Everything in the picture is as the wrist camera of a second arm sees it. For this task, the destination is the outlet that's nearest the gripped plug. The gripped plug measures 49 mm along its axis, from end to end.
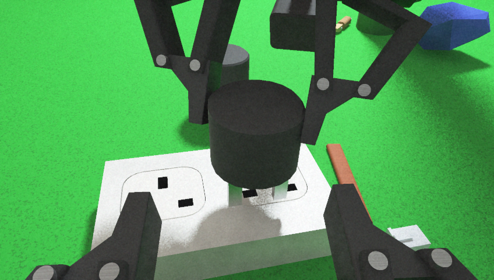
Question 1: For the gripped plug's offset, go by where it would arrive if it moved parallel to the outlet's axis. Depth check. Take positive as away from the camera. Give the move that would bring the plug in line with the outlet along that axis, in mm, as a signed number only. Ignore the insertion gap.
+15.7

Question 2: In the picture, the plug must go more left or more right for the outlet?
More right
